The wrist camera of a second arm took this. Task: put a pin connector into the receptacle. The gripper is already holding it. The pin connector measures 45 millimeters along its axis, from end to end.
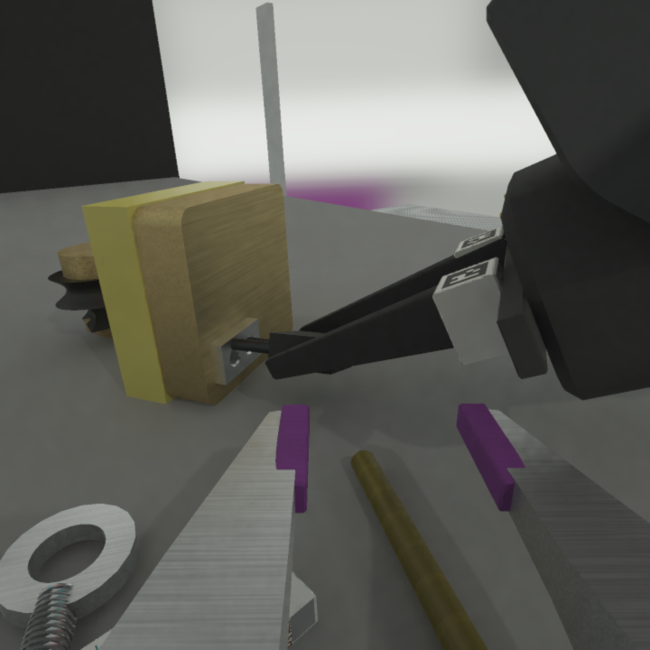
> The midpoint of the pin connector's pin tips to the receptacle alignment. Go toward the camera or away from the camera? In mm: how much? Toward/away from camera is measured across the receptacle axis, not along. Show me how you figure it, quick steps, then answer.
Tip at (241, 343), receptacle at (242, 350)
Gap along the axis ≈ 1.4 mm
Pushed straight in, it lands at (238, 342)
Its miss has a component of 5.8 px toward the camera
Scale that way ≈ 1.21 px/mm
Offset = 5.8 / 1.21 = 4.8 mm
=> away, 4.8 mm
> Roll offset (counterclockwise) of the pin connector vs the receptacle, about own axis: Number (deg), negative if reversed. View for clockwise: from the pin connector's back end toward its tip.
-21
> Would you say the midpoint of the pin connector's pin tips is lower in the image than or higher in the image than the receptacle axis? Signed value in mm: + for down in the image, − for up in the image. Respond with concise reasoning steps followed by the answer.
Tip at (241, 343), receptacle at (242, 350)
Gap along the axis ≈ 1.4 mm
Pushed straight in, it lands at (238, 342)
Its miss has a component of 6.9 px up in the image
Scale that way ≈ 2.37 px/mm
Offset = 6.9 / 2.37 = 2.9 mm
=> -2.9
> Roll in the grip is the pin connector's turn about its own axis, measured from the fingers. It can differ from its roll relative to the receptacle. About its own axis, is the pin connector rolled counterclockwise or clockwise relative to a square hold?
clockwise
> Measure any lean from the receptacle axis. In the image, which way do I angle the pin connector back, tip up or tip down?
Tip up
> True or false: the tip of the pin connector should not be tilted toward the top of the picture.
False
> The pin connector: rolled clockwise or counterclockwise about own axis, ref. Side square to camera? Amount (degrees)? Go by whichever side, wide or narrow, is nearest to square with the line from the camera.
counterclockwise, 6 degrees
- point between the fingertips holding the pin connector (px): (287, 351)
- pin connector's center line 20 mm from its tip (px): (284, 347)
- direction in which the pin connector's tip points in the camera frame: [-0.93, -0.08, 0.35]
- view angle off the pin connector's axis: 60 degrees
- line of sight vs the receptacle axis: 60 degrees
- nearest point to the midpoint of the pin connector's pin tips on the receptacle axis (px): (245, 350)
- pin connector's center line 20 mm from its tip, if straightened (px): (284, 349)
